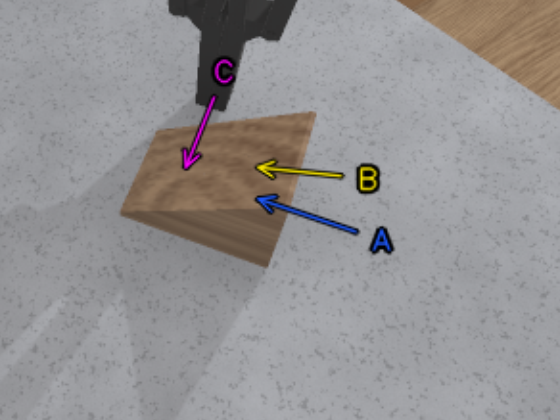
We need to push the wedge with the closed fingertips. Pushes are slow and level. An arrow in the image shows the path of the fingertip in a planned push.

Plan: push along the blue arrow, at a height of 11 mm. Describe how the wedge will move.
It slides along with almost no turn.

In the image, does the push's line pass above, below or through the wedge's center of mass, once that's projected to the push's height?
Through it

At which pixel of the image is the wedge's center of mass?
(233, 183)

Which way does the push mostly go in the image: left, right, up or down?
left

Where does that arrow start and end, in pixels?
From (356, 231) to (258, 199)
